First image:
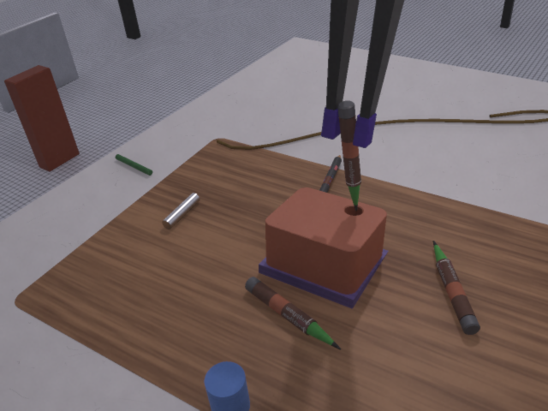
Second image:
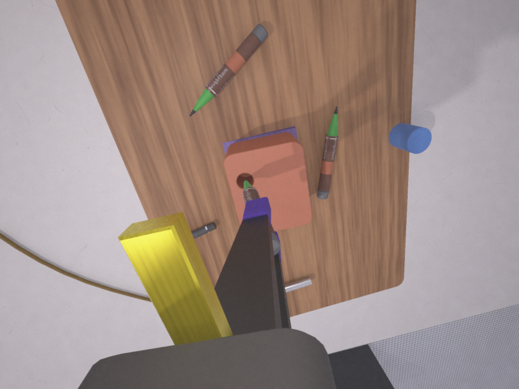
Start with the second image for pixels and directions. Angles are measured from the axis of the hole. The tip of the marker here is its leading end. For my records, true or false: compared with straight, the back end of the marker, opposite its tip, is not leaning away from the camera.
False

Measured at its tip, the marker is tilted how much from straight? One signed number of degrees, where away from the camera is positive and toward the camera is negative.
-4°

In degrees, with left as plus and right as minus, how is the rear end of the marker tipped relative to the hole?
-9°

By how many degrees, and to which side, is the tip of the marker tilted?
9° to the left

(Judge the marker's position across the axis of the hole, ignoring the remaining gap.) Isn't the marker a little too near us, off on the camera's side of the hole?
Yes

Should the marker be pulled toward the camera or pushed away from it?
pushed

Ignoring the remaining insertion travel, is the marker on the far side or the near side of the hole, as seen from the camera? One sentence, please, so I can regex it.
It is on the near side.
